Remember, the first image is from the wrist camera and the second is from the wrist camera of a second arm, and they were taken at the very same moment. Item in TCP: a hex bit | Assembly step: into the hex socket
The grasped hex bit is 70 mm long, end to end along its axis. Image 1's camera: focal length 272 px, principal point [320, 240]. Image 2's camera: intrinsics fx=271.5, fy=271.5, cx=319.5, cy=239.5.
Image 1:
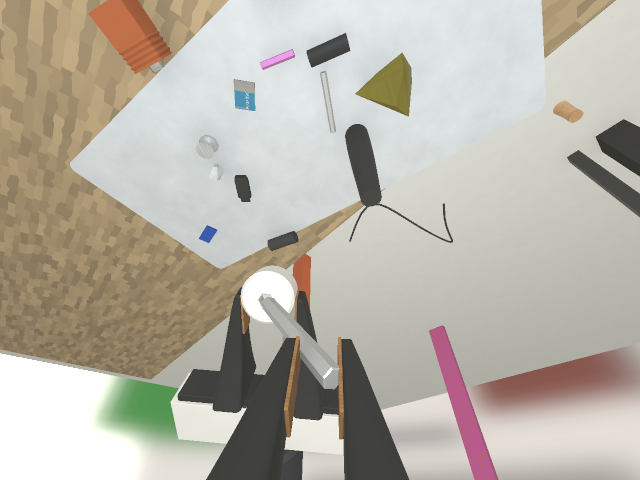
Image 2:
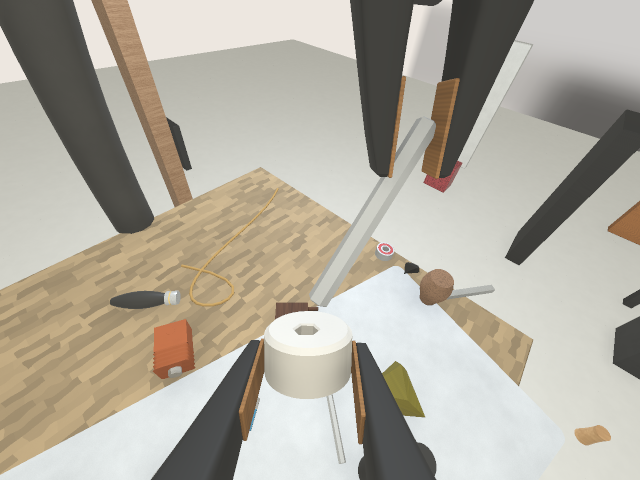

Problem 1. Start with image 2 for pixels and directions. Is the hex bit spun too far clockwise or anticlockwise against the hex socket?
clockwise
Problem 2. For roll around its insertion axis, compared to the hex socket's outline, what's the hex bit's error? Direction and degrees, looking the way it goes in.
Clockwise 18°
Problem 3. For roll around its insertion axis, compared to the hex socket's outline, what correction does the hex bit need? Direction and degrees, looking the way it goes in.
Counterclockwise 18°
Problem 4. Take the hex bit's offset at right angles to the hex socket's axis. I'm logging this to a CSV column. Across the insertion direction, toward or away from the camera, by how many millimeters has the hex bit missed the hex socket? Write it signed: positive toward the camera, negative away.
-2
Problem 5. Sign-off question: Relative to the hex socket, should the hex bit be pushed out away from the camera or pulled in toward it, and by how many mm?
In toward the camera, 2 mm
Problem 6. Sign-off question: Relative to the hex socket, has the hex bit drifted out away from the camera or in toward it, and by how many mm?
Out away from the camera, 2 mm
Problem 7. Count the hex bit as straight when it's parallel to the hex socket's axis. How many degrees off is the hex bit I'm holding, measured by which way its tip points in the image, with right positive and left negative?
-30°
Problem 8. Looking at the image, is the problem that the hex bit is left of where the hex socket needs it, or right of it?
It's right of it.
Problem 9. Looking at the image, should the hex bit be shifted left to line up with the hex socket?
Yes
